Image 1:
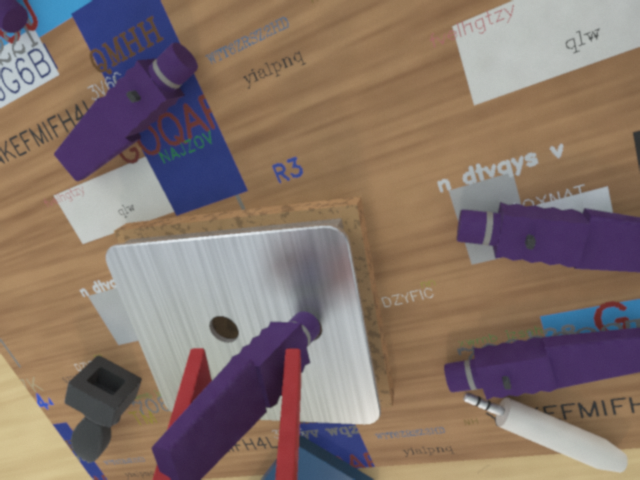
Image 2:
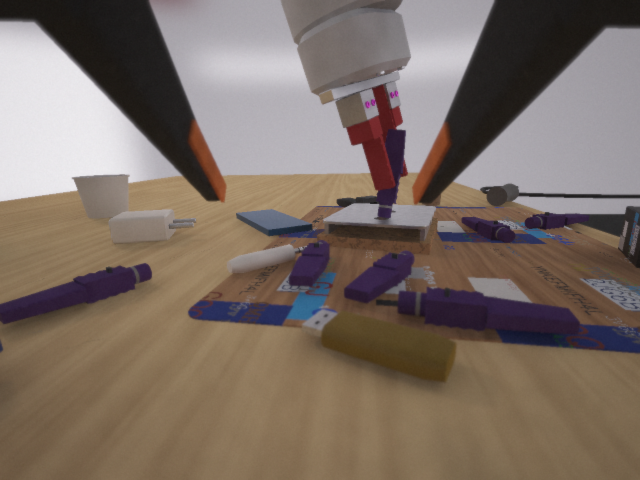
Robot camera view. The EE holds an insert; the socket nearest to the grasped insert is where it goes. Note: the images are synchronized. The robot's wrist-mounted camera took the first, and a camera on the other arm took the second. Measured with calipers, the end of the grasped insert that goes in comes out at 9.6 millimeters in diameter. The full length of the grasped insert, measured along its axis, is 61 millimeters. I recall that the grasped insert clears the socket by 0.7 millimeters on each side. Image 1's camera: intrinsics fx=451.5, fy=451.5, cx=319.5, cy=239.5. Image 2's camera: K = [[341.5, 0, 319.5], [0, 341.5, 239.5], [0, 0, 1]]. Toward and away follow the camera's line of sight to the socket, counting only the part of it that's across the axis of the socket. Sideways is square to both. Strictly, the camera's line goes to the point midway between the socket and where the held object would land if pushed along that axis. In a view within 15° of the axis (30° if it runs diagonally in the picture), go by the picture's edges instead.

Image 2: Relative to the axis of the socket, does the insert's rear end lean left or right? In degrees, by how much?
Right, 7.2 degrees

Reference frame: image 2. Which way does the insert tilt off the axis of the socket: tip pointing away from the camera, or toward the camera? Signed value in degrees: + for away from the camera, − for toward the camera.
-9.4

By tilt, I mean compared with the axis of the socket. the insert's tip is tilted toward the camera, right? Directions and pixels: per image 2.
yes

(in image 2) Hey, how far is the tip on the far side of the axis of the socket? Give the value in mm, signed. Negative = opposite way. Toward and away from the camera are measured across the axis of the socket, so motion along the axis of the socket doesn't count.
-1

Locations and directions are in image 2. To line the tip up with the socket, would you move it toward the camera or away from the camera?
Away

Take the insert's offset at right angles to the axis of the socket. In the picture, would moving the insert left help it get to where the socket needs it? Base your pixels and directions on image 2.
Yes

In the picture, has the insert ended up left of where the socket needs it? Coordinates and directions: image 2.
No
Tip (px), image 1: [307, 324]
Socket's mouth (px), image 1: [305, 327]
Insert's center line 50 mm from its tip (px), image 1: [204, 433]
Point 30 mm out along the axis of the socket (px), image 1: [274, 393]
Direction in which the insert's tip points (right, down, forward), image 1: [0.43, -0.33, 0.84]
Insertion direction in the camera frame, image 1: [0.25, -0.41, 0.88]
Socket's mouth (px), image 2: [381, 218]
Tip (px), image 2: [383, 217]
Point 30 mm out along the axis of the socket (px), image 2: [382, 176]
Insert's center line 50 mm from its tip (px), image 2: [394, 146]
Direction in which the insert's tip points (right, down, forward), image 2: [-0.13, 0.98, 0.12]
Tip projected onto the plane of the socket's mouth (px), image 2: [383, 218]
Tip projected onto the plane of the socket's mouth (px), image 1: [307, 322]
